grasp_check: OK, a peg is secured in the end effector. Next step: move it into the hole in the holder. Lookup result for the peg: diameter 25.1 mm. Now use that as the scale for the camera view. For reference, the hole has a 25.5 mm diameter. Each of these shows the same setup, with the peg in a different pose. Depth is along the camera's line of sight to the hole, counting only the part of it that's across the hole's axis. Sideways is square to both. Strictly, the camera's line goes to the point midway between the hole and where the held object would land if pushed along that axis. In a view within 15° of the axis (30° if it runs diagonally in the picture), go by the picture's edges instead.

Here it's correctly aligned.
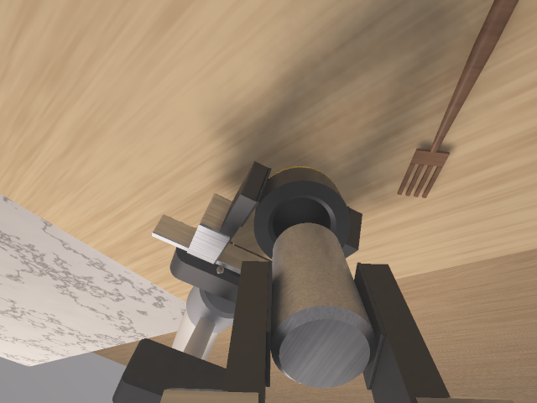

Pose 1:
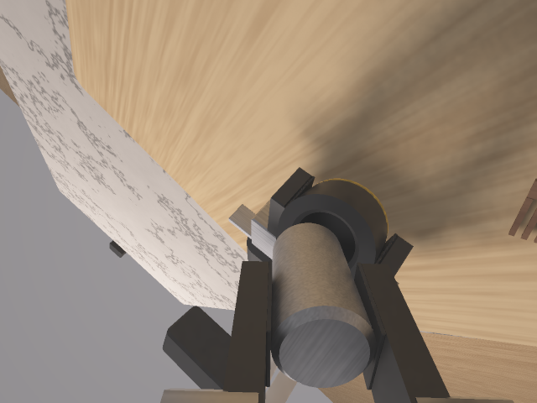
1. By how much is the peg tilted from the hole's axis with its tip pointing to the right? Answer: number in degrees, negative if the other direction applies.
-24
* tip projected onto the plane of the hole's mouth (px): [319, 236]

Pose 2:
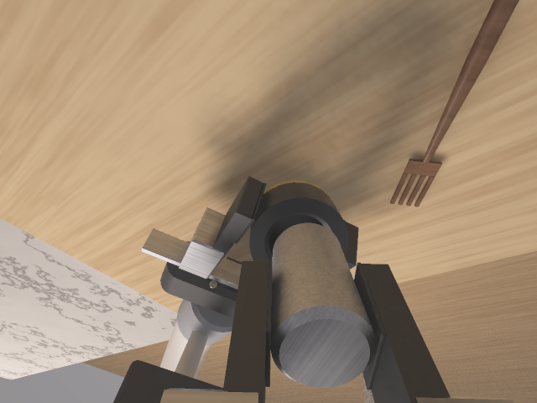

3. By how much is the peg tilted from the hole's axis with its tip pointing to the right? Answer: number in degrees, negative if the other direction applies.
+2
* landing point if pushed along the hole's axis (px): [301, 232]

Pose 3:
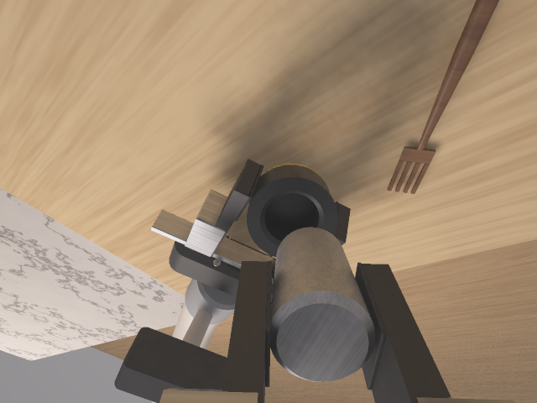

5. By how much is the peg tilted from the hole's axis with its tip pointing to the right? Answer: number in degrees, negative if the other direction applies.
+1
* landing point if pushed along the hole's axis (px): [303, 222]

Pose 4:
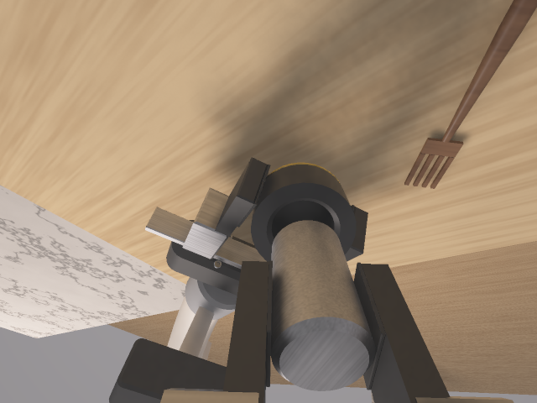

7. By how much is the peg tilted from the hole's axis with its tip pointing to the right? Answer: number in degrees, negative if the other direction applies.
-1
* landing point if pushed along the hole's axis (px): [303, 231]
